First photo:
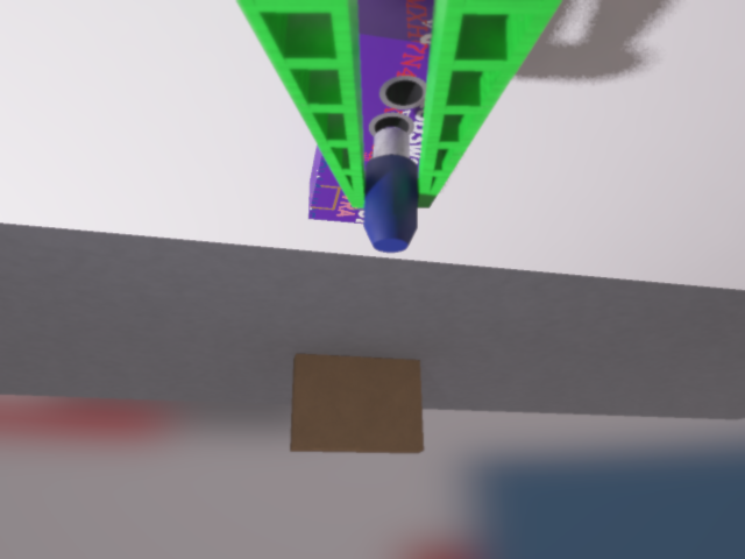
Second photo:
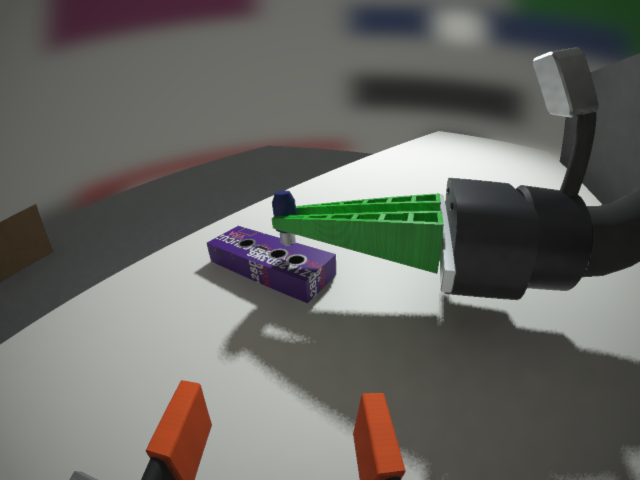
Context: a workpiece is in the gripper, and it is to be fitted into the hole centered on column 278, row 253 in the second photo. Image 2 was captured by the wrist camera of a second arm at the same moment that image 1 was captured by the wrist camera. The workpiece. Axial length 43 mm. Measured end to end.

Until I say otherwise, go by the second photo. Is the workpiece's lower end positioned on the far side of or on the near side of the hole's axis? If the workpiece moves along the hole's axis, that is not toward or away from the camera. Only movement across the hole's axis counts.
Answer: Near side
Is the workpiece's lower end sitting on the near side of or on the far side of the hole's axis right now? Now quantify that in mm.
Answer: 5.2 mm to the near side
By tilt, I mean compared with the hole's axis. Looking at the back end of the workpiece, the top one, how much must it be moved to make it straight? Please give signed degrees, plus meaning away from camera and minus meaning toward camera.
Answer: -3°
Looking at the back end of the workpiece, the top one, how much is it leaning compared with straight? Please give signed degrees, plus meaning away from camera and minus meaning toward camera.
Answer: +3°
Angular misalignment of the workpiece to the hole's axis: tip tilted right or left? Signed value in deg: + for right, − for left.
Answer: +1
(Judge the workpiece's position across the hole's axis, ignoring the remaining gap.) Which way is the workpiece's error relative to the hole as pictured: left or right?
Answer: Right
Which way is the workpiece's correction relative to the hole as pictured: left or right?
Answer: Left
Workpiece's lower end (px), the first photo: (392, 134)
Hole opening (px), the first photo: (391, 127)
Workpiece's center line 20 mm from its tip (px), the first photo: (391, 183)
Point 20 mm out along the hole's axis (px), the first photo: (393, 172)
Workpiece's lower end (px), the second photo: (288, 243)
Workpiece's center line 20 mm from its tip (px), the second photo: (285, 220)
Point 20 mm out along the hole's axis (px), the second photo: (275, 232)
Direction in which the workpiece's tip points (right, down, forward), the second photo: [0.07, 0.90, 0.42]
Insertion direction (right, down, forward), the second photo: [0.04, 0.88, 0.47]
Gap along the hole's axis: 11.4 mm
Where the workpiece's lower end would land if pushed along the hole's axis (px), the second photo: (289, 255)
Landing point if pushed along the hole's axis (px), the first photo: (391, 108)
